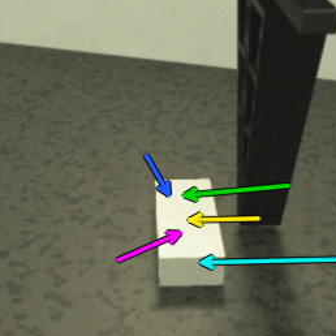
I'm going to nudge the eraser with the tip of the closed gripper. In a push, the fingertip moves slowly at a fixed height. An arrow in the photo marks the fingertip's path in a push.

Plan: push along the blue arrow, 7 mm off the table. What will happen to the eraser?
It slides along with almost no turn.
